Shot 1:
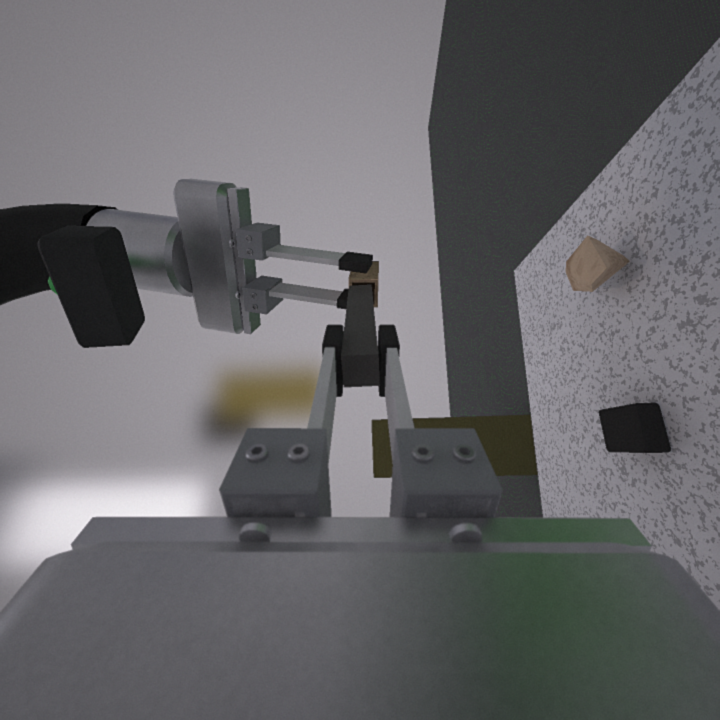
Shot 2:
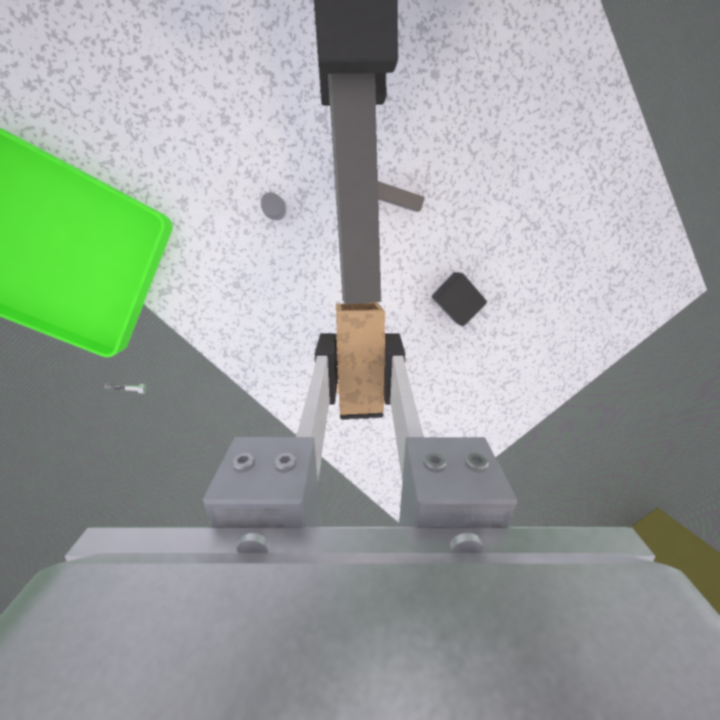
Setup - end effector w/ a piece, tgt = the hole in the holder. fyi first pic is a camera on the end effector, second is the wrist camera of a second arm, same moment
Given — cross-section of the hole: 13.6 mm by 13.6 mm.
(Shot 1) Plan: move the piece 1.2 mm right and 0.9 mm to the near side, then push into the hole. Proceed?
No. Swing the piece's tail end 3 degrees left and 2 degrees to the far side, pivoting on its tip. Twist it 3 degrees clockwise, as seen from its tail end. Then make that move, and slide it straight in.
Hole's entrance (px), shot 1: (363, 293)
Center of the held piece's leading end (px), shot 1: (360, 296)
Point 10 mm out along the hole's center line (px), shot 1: (362, 299)
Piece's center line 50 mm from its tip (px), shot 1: (360, 329)
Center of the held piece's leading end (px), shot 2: (361, 301)
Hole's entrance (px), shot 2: (358, 306)
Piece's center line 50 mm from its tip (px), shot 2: (353, 150)
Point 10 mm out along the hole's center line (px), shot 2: (358, 280)
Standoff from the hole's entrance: 2.3 mm
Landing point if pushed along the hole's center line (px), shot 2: (361, 307)
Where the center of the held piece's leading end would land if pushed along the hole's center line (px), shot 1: (361, 294)
